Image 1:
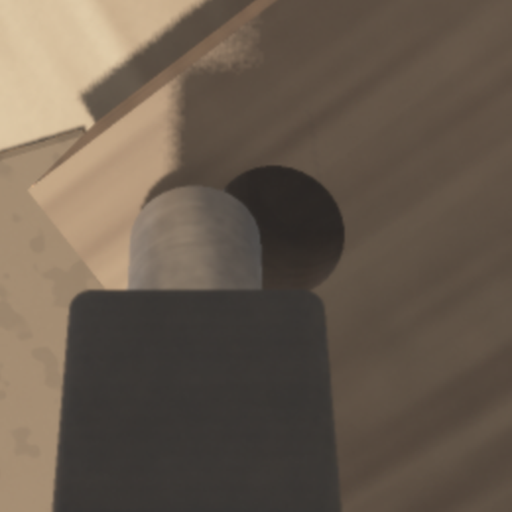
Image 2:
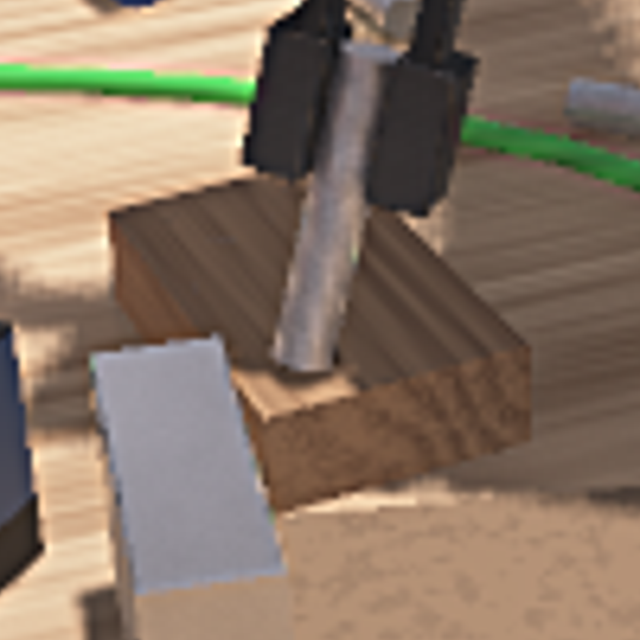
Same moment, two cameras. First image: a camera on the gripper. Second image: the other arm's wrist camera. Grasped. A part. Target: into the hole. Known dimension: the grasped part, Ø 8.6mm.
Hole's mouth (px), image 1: (277, 232)
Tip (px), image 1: (195, 243)
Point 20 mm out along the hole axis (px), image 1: (208, 339)
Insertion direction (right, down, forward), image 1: [0.23, -0.43, 0.87]
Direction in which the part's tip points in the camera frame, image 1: [0.00, -0.62, 0.79]
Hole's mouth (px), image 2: (309, 353)
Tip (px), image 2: (301, 358)
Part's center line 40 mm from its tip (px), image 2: (363, 87)
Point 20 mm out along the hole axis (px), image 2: (301, 230)
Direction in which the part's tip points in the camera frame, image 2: [-0.19, 0.91, 0.37]
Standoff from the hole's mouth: 2.4 mm
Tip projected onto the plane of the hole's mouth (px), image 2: (302, 372)
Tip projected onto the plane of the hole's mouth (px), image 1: (203, 232)

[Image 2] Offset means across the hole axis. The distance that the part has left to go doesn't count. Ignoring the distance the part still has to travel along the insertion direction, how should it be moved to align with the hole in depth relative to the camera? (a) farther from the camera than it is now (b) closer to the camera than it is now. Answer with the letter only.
a

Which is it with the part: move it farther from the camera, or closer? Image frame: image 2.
Move it farther from the camera, 4.9 mm.

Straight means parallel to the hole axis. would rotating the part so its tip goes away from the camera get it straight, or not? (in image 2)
yes

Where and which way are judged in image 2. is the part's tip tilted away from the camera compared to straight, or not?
no

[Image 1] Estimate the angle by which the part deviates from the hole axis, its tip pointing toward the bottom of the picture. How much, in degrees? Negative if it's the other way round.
-12

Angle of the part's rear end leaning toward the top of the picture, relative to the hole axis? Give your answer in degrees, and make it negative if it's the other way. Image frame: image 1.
-12
